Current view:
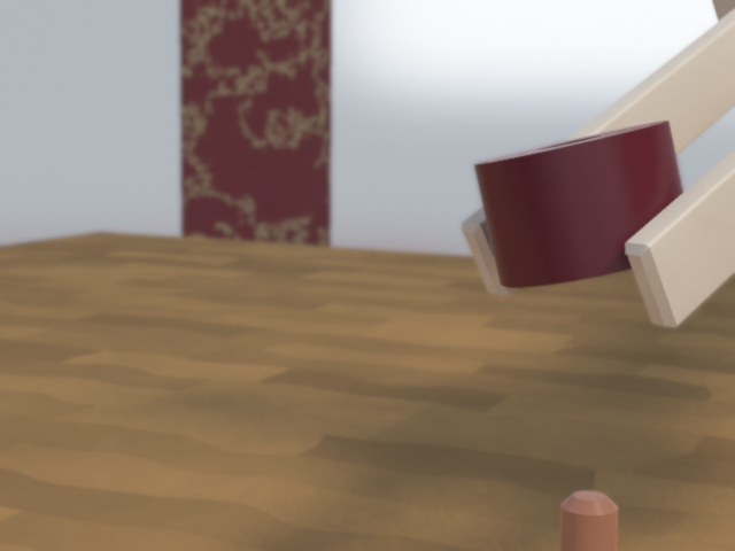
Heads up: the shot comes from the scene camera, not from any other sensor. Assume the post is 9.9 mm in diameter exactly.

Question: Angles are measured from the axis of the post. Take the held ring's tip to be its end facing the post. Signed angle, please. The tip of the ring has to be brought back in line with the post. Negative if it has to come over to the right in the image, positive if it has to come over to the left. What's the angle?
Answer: 14°

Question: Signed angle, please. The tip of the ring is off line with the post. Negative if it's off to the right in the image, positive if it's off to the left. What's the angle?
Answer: -14°

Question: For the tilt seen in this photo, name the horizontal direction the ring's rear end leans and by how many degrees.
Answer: Left, 14°
